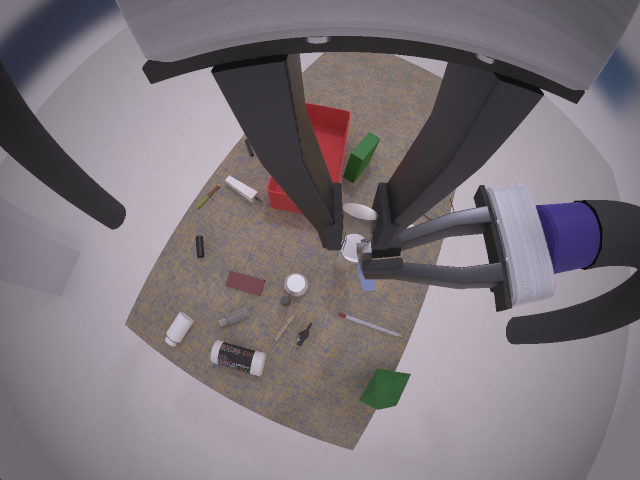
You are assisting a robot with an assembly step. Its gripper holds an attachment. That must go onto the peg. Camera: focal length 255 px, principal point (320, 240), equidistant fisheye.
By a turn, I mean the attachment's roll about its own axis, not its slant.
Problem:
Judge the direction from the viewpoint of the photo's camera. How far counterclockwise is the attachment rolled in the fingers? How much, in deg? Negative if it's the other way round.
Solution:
-19.5

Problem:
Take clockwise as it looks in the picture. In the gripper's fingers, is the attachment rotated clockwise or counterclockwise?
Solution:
Clockwise

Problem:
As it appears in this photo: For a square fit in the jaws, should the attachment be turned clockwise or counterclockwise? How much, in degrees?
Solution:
19.5° counterclockwise

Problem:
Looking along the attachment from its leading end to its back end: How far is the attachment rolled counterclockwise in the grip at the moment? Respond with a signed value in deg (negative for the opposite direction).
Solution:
19.5
